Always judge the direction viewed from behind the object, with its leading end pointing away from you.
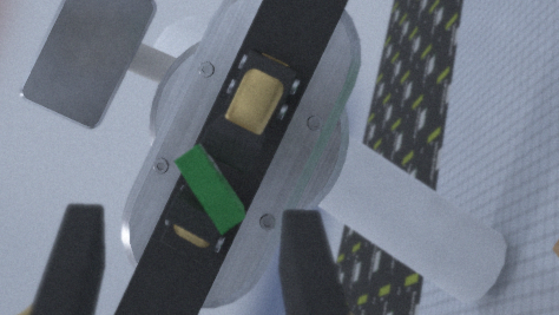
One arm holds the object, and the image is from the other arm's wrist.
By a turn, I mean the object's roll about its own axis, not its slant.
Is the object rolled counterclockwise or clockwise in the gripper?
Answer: counterclockwise
